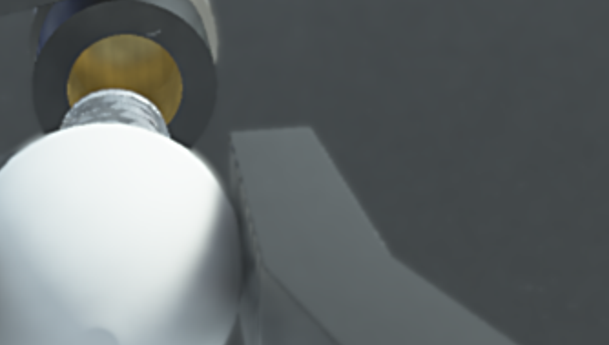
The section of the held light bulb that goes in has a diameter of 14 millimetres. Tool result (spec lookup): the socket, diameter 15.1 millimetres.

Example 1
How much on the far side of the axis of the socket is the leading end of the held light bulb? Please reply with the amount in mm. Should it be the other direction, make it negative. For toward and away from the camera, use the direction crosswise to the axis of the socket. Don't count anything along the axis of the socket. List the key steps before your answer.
Leading end at [113, 139], socket at [125, 89]
Gap along the axis ≈ 10.0 mm
Pushed straight in, it lands at [113, 108]
Its miss has a component of 19.0 px away from the camera
Scale that way ≈ 7.11 px/mm
Offset = 19.0 / 7.11 = 2.7 mm
Final answer: +2.7
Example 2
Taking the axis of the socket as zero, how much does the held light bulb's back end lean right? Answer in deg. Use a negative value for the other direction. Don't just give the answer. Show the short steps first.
Leading end at [113, 139]
30 mm back along its center line: [103, 262]
If it were straight, that would be at [115, 261]
The difference has a component of 11.5 px left
At about 10.12 px/mm, that's 11.5 / 10.12 = 1.1 mm
Its back end leans asin(1.1 / 30) = 2° that way, so its leading end points right
Final answer: -2
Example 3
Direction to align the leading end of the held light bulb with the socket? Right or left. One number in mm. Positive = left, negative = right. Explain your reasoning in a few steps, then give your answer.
Leading end at [113, 139], socket at [125, 89]
Gap along the axis ≈ 10.0 mm
Pushed straight in, it lands at [113, 108]
Its miss has a component of 11.8 px left
Scale that way ≈ 7.58 px/mm
Offset = 11.8 / 7.58 = 1.6 mm
Final answer: -1.6
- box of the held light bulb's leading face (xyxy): [59, 88, 167, 189]
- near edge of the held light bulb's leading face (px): [112, 88]
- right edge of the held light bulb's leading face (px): [167, 138]
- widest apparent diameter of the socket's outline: 114 px
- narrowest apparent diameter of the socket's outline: 107 px
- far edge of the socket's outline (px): [126, 142]
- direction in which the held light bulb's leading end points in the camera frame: [-0.03, -0.24, 0.97]
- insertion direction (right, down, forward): [-0.07, -0.23, 0.97]
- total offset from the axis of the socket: 3.1 mm
